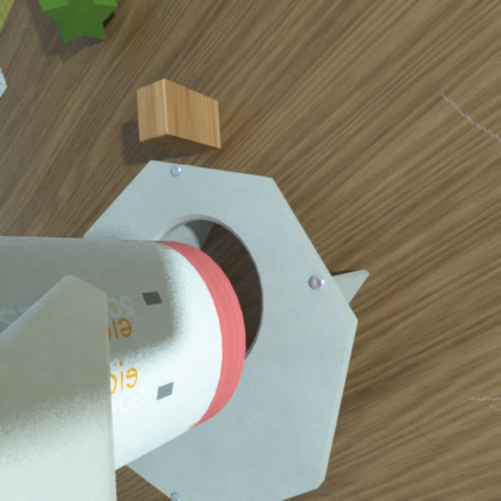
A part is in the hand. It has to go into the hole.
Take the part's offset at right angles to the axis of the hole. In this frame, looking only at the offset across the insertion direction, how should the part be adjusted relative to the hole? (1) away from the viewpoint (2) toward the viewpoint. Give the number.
1
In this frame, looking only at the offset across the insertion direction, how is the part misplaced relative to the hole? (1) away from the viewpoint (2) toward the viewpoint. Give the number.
2
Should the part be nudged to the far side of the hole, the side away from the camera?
Yes
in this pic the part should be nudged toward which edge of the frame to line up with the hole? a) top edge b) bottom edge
a
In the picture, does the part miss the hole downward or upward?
It misses downward in the picture.
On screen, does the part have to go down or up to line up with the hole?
Up
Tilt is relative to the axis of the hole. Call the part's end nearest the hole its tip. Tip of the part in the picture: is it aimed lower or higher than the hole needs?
lower
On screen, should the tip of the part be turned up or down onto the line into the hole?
up
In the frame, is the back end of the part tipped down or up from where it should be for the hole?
up
